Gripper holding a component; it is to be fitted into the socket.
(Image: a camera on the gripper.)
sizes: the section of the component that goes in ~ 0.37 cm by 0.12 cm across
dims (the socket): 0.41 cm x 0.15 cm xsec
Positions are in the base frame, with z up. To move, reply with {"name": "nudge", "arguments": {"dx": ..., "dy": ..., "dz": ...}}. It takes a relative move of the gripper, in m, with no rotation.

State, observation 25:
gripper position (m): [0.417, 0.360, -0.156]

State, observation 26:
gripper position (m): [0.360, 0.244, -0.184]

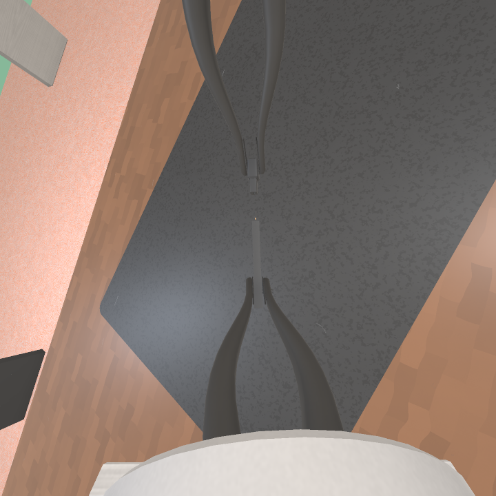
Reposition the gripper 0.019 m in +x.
{"name": "nudge", "arguments": {"dx": 0.019, "dy": 0.000, "dz": 0.000}}
